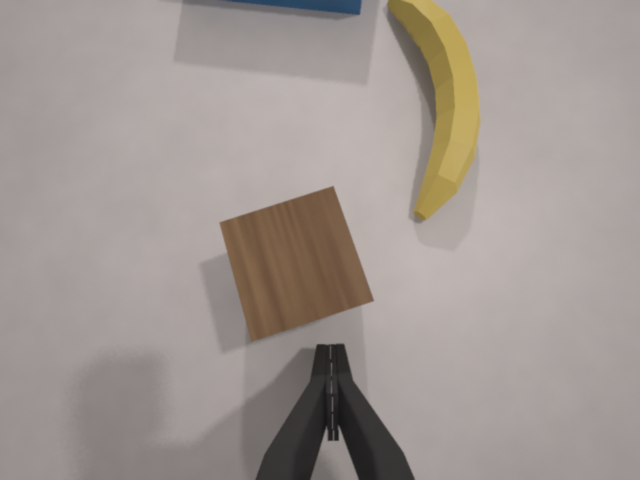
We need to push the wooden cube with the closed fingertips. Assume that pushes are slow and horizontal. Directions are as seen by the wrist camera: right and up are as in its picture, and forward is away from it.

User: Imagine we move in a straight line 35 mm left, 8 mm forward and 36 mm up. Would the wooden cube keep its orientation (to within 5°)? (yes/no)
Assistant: no

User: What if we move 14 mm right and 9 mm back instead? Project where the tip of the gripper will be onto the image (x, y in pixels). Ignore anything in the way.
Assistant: [360, 371]

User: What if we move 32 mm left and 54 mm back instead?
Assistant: [246, 424]

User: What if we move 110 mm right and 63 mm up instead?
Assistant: [538, 244]

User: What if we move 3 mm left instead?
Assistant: [326, 363]
